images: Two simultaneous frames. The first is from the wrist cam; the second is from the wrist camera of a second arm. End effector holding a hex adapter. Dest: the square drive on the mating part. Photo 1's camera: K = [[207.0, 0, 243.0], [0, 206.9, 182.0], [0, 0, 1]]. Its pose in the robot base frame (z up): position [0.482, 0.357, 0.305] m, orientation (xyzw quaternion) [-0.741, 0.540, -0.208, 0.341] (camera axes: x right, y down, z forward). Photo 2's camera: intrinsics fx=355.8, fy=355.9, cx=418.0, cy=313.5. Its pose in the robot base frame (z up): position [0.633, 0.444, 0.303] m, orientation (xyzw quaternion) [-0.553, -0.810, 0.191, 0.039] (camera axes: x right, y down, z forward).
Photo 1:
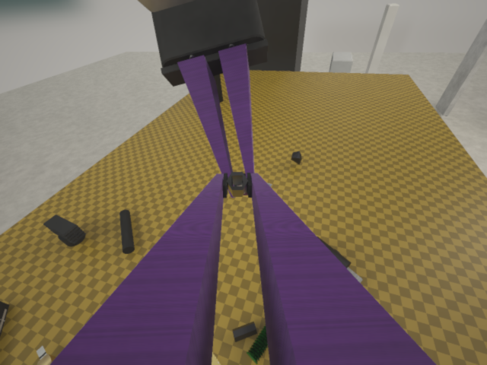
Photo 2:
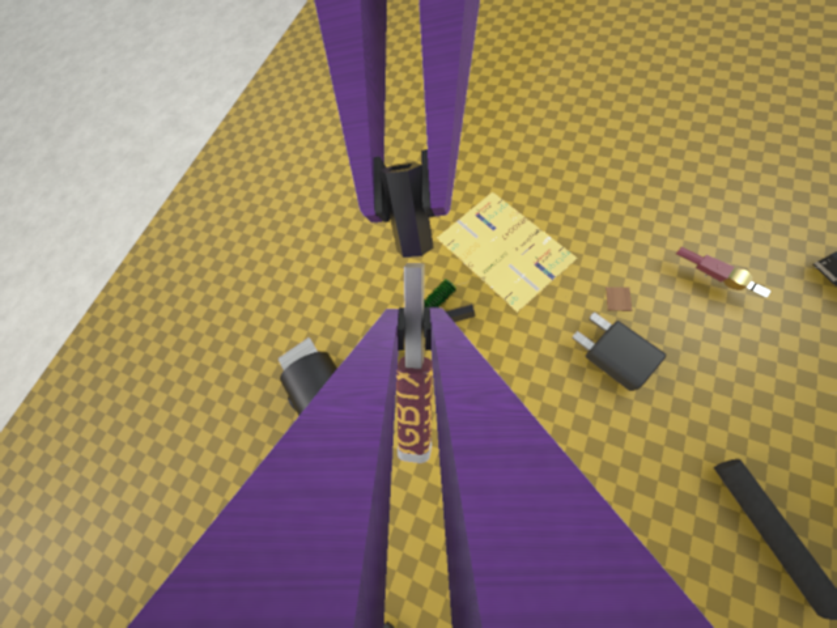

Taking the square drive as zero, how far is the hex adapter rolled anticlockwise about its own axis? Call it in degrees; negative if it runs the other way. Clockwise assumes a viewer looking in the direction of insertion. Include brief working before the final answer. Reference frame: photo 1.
Across its leading end, its midline runs from (229, 189) to (245, 189)
Matched to the square drive, that would run from (229, 189) to (245, 189)
So it's rolled about 0°
Final answer: 0

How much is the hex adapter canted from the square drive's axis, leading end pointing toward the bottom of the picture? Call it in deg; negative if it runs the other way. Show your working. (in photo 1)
Leading end at (237, 189)
20 mm back along its center line: (237, 183)
If it were straight, that would be at (233, 190)
The difference has a component of 7.2 px toward the top of the picture
At about 1.56 px/mm, that's 7.2 / 1.56 = 4.6 mm
Its back end leans asin(4.6 / 20) = 13° that way, so its leading end points toward the bottom of the picture
Final answer: 13

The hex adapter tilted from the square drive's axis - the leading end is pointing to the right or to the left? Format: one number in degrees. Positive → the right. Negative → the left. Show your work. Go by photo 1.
Leading end at (237, 189)
20 mm back along its center line: (237, 183)
If it were straight, that would be at (233, 190)
The difference has a component of 3.6 px to the right
At about 1.55 px/mm, that's 3.6 / 1.55 = 2.3 mm
Its back end leans asin(2.3 / 20) = 7° that way, so its leading end points to the left
Final answer: -7
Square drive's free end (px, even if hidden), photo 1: (239, 190)
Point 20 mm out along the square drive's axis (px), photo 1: (235, 191)
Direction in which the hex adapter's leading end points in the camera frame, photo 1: [-0.02, 0.22, 0.98]
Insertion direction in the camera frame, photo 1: [0.10, -0.01, 1.00]
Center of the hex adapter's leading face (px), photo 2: (415, 250)
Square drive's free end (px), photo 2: (414, 265)
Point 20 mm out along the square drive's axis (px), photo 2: (414, 206)
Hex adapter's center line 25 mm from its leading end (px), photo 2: (401, 175)
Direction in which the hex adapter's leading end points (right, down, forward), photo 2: [0.16, 0.82, 0.55]
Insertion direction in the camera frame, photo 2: [0.00, 0.93, 0.38]
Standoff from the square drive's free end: 5.6 mm
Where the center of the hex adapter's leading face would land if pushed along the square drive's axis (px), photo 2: (415, 266)
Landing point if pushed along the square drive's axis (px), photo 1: (238, 188)
